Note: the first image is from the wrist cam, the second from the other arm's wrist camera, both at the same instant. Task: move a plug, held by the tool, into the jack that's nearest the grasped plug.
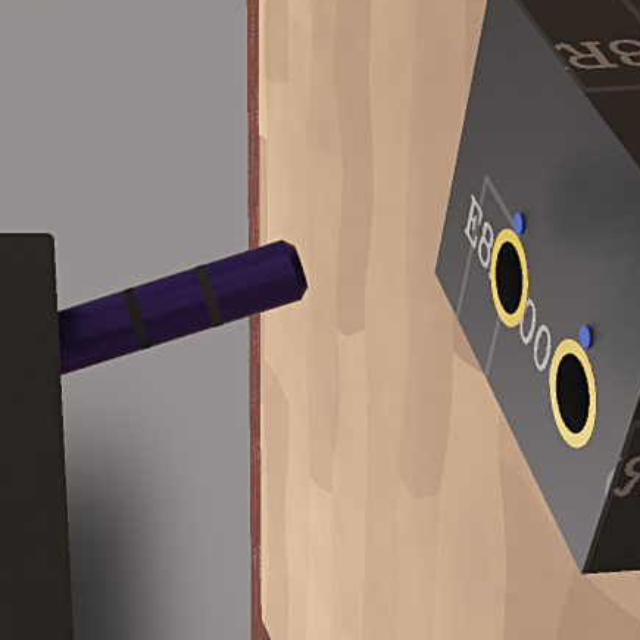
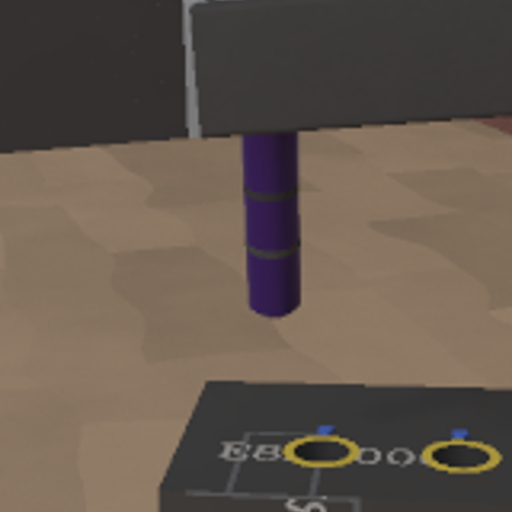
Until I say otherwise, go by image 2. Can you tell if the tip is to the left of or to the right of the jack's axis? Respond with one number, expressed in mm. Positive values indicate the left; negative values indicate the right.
5.4
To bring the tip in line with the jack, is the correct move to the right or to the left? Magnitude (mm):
right, 5.4 mm
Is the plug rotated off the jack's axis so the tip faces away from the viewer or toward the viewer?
away
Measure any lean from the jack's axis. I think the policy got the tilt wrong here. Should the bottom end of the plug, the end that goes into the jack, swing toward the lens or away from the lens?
toward
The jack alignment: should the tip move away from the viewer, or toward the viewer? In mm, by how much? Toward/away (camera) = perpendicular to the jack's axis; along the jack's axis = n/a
away, 0.6 mm
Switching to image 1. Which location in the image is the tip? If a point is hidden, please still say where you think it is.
(301, 266)
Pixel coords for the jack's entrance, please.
(509, 277)
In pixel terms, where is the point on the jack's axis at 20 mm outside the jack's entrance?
(303, 290)
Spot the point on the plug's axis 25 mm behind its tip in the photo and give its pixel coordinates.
(62, 342)
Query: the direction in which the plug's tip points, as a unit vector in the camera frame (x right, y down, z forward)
[0.94, -0.30, -0.14]
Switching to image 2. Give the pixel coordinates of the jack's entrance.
(321, 451)
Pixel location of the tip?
(274, 307)
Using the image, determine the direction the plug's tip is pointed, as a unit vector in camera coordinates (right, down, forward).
[0.06, 0.83, 0.56]
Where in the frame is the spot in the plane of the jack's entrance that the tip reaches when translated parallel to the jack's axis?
(277, 453)
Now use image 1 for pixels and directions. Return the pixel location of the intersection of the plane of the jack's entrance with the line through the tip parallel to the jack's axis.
(489, 255)
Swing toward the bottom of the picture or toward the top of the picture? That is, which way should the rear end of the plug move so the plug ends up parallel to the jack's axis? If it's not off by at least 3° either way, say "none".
up
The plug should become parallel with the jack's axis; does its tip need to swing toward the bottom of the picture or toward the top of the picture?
down
